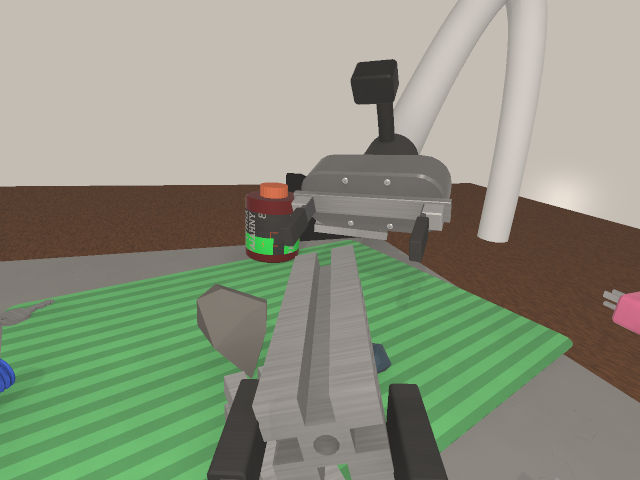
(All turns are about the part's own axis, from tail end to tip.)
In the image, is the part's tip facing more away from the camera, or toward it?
Away

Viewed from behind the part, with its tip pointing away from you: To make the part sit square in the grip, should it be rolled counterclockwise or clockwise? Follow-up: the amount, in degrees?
13° clockwise

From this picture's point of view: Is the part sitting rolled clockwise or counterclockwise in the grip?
Counterclockwise

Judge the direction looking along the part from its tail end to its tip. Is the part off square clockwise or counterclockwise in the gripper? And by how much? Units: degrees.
13° counterclockwise

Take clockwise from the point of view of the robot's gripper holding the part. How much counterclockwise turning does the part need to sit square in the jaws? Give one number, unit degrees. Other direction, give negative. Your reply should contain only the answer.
-13
